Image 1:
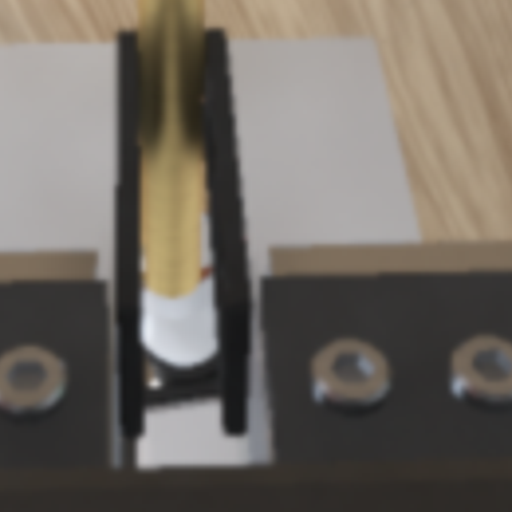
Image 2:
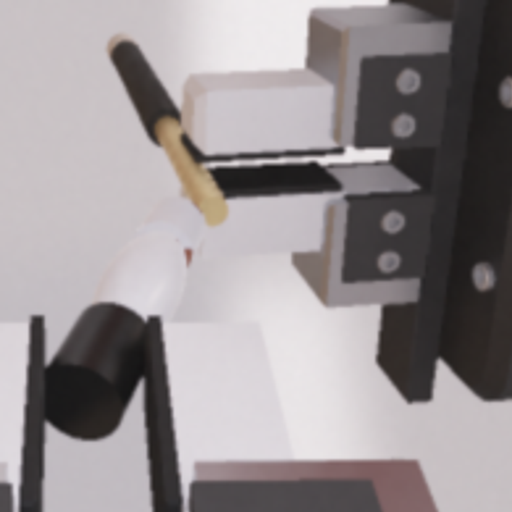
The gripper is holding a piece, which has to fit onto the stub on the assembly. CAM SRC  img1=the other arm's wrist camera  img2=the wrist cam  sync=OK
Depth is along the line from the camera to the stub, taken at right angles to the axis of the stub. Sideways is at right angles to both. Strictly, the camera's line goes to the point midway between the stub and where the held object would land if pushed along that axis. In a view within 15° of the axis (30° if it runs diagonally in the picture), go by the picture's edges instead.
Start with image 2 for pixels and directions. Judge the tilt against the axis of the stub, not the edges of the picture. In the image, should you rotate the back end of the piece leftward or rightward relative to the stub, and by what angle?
Rightward, 23°

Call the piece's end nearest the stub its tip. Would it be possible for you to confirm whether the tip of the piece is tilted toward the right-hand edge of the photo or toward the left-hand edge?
It is tilted toward the right-hand edge.
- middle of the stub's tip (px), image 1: (172, 275)
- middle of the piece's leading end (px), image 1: (169, 245)
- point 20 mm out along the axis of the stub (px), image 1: (172, 403)
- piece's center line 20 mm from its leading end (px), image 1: (180, 299)
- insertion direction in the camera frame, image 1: [-0.01, -0.81, -0.59]
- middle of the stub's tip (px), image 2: (213, 211)
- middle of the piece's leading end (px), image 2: (177, 222)
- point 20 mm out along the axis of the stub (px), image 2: (241, 262)
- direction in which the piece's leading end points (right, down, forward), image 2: [0.30, -0.42, 0.86]
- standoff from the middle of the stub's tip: 0.0037 m
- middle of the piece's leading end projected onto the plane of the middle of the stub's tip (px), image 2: (173, 213)
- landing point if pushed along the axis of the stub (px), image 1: (169, 220)

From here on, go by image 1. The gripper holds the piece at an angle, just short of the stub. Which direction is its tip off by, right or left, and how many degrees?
Left, 3 degrees

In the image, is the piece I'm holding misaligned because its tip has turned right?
No
